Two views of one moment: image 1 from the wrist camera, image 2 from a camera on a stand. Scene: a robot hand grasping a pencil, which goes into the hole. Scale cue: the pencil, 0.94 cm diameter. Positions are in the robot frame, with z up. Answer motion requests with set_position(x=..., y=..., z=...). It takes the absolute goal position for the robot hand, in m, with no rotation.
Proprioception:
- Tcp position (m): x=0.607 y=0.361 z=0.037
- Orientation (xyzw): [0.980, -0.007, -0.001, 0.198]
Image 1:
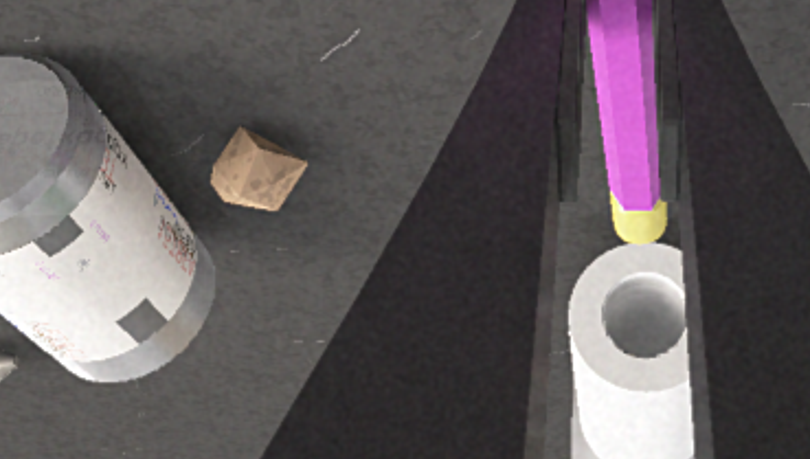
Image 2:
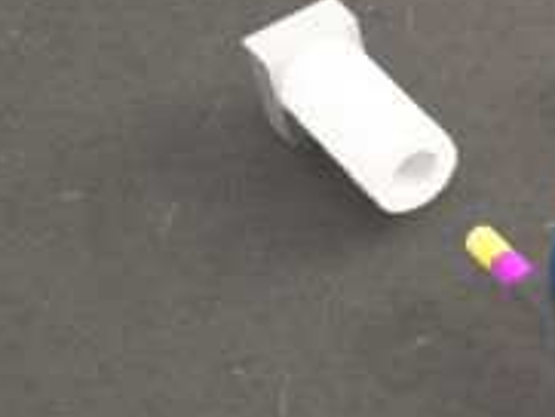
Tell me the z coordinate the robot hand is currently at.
0.037 m

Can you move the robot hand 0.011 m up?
set_position(x=0.607, y=0.361, z=0.048)
